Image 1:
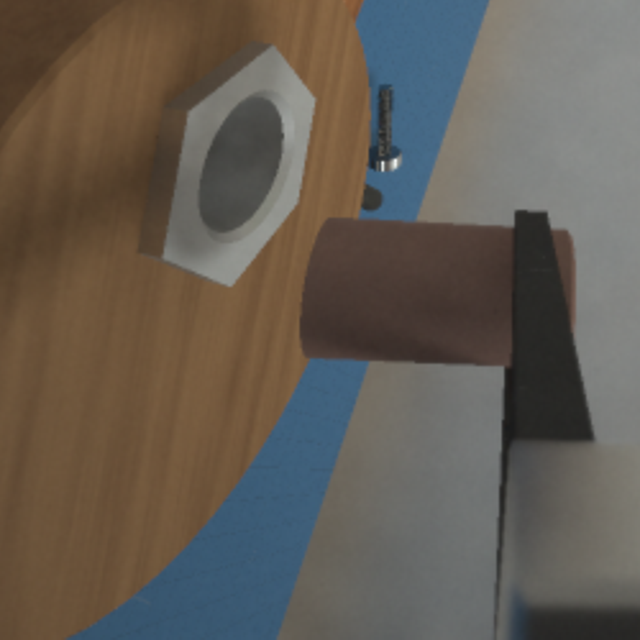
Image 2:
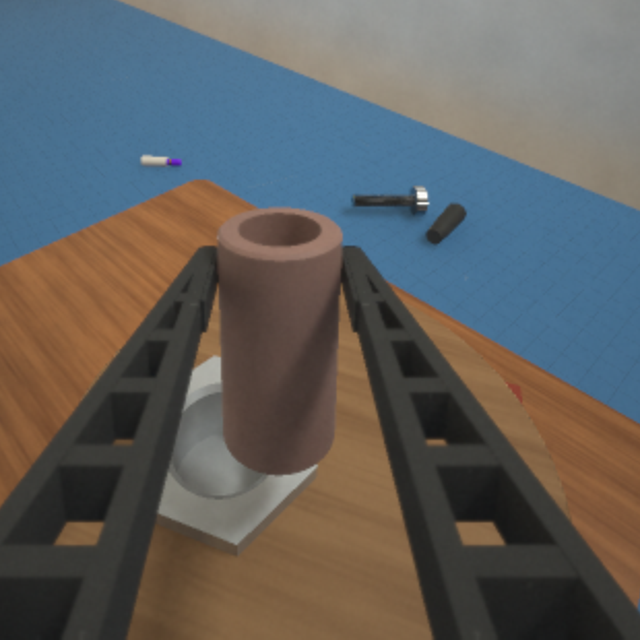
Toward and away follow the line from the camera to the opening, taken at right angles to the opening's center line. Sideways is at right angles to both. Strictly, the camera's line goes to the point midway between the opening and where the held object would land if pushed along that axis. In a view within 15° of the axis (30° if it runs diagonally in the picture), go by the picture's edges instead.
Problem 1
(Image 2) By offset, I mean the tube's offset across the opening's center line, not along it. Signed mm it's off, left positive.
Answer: -15.0 mm
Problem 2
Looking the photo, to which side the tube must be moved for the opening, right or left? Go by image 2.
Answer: Left
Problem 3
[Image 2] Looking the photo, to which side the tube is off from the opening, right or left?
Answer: Right
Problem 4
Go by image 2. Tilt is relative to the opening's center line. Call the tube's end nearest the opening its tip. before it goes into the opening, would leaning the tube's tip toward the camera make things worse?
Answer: yes
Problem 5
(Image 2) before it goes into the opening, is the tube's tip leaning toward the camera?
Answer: yes
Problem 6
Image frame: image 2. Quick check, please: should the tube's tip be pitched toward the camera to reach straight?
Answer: No
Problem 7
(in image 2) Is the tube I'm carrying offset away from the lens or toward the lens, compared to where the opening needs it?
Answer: It's offset toward the lens.
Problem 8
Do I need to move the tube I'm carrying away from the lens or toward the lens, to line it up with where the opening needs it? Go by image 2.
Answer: I need to move it away from the lens.
